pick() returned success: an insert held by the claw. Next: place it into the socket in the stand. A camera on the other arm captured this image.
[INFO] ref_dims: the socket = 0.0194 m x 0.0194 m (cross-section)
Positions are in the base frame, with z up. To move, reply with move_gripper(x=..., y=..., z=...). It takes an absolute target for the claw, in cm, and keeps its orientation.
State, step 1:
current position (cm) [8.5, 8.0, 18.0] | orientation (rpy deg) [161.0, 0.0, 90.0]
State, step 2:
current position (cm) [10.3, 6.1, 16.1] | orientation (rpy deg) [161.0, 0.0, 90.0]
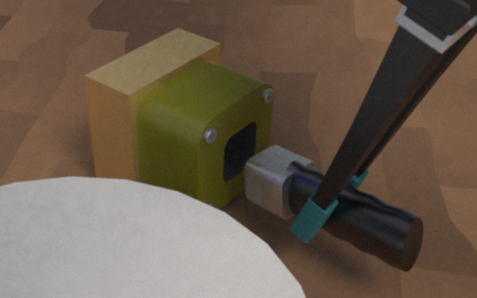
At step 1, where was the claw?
[8.5, 8.0, 18.0]
